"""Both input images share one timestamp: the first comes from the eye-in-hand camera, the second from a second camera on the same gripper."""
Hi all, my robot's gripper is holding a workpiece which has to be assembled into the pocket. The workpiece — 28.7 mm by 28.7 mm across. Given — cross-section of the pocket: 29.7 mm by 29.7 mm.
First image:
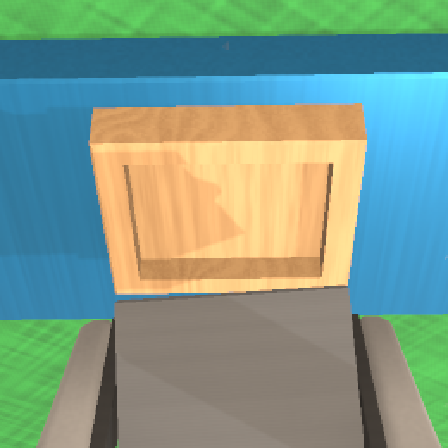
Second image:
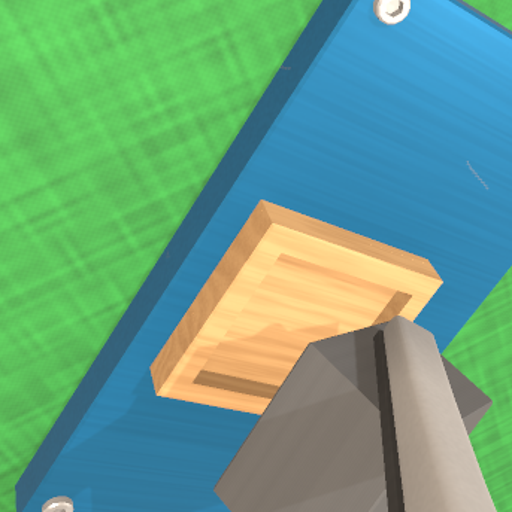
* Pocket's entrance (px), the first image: (229, 225)
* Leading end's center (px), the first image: (230, 297)
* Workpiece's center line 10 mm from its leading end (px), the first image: (235, 374)
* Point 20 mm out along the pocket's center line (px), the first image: (230, 347)
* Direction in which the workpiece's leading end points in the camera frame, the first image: [-0.06, -0.95, 0.31]
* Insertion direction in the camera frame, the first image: [-0.01, -0.69, 0.72]
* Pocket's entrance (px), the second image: (305, 338)
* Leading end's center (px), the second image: (311, 397)
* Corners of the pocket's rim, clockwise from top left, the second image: (281, 252), (413, 295), (325, 410), (191, 383)
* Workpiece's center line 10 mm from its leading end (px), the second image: (356, 442)
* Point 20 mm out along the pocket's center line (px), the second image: (344, 425)
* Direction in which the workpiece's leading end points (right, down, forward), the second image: [-0.69, -0.57, 0.44]
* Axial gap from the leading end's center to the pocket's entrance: 15.1 mm
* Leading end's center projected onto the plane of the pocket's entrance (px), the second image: (284, 332)
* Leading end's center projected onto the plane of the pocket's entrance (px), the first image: (229, 207)

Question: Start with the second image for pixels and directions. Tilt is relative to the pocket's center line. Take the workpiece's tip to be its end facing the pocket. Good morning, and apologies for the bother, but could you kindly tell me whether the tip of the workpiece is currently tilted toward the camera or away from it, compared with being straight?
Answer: Toward

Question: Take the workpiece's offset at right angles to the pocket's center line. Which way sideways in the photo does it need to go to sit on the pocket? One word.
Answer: right

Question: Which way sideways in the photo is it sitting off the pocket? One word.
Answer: left

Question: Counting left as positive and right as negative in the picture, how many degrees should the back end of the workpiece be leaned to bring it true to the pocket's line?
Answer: 20°

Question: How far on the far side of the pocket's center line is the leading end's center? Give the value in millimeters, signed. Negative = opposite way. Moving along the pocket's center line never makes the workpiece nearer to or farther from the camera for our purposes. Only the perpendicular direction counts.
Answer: -3.7
